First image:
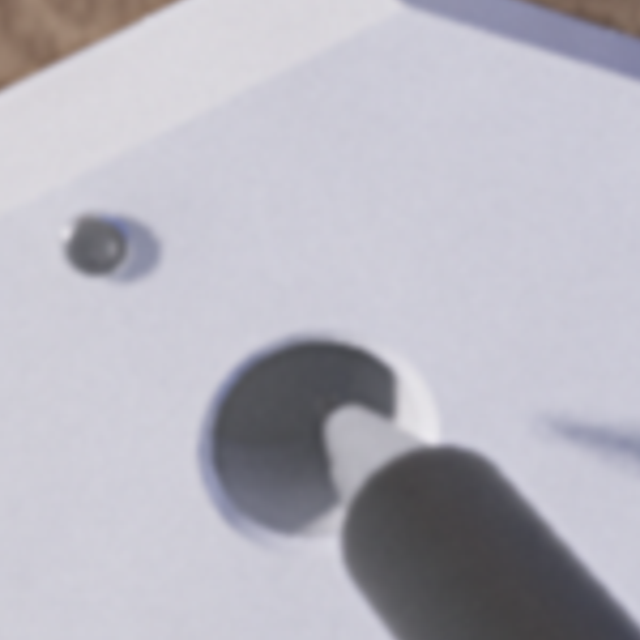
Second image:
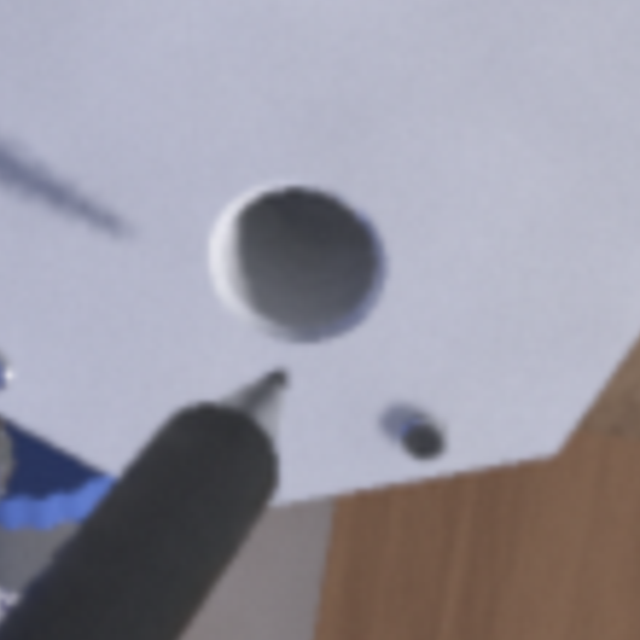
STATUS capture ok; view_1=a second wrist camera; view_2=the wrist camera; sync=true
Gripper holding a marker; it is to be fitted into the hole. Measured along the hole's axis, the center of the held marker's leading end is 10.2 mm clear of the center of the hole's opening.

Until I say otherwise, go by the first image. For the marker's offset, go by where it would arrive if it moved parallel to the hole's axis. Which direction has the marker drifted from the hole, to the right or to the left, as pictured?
It has drifted to the left.
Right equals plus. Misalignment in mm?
-1.1 mm
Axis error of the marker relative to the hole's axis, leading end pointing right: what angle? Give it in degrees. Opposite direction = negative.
-6
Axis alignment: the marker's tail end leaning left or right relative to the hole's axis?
right
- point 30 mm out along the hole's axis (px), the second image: [235, 407]
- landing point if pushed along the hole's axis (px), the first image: [298, 357]
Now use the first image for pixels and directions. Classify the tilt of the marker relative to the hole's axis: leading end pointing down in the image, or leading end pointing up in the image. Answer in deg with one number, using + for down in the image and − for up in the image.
-5
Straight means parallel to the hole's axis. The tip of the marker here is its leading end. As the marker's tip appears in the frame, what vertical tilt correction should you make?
Tip tilted down
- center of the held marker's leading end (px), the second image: [282, 373]
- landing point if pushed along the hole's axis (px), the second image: [301, 326]
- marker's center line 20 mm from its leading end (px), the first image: [421, 519]
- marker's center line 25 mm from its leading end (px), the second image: [203, 480]
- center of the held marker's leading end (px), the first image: [326, 400]
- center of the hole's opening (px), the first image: [319, 444]
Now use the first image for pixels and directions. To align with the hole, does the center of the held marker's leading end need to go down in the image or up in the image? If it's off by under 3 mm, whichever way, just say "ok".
down
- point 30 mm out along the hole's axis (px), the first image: [411, 596]
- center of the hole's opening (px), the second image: [296, 263]
